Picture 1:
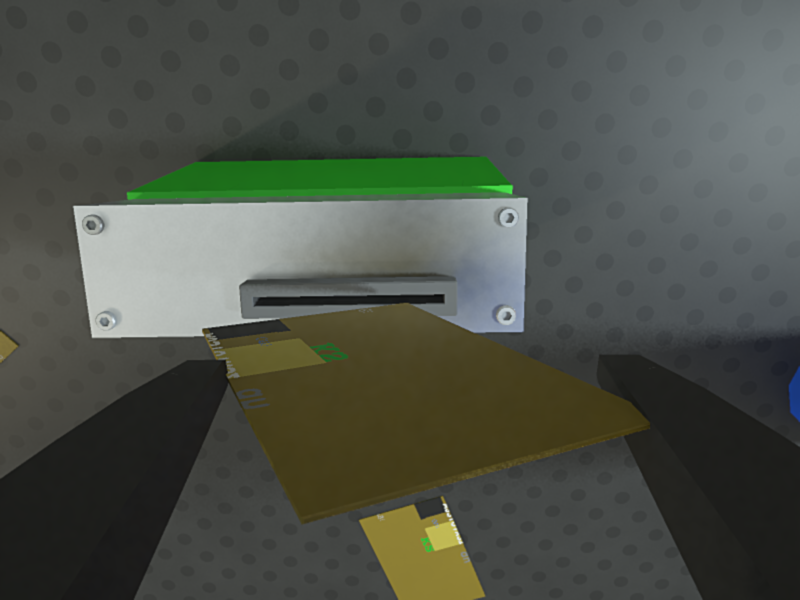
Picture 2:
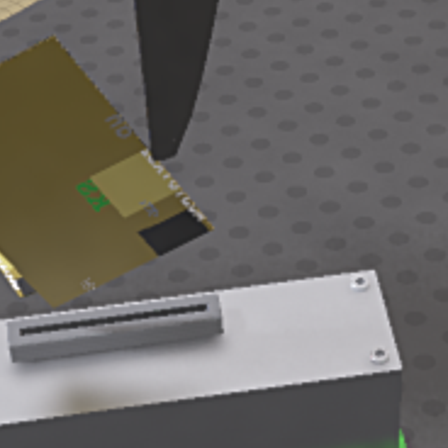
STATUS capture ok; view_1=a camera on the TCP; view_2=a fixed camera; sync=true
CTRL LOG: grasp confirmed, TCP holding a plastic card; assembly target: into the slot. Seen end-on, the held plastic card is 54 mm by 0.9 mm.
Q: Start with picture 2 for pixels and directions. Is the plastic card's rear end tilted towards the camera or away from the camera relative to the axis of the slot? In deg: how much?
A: Towards, 1°
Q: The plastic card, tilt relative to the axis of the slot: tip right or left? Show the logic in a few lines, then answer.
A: Tip at (132, 268)
50 mm back along its center line: (39, 165)
If it were straight, that would be at (118, 140)
The difference has a component of 81.3 px left
At about 3.71 px/mm, that's 81.3 / 3.71 = 21.9 mm
Its rear end leans asin(21.9 / 50) = 26° that way, so its tip points right
Answer: Right
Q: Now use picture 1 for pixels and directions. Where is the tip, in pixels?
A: (312, 316)
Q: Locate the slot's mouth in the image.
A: (348, 300)
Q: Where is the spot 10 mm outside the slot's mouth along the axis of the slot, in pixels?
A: (344, 308)
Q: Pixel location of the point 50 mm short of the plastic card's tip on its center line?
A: (393, 375)
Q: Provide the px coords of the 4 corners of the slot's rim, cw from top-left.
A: (252, 297), (444, 294), (444, 303), (253, 306)
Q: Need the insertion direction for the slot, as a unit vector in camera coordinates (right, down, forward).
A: [0.01, -0.22, 0.97]
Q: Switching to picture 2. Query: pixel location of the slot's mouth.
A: (114, 319)
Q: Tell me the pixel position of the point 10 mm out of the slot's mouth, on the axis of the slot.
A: (111, 296)
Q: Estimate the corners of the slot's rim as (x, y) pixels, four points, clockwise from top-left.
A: (19, 328), (206, 303), (208, 310), (20, 335)
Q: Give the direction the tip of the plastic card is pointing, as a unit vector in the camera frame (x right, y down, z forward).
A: [0.48, 0.58, 0.66]
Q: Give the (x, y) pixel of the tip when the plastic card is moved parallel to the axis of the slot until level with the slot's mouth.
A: (138, 317)
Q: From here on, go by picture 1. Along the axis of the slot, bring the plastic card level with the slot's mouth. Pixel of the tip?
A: (323, 298)
